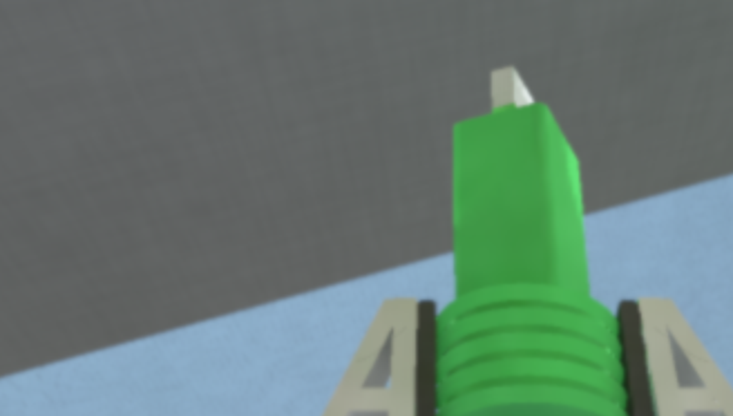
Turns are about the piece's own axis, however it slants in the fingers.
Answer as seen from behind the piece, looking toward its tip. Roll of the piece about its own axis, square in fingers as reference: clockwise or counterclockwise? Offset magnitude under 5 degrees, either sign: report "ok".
counterclockwise
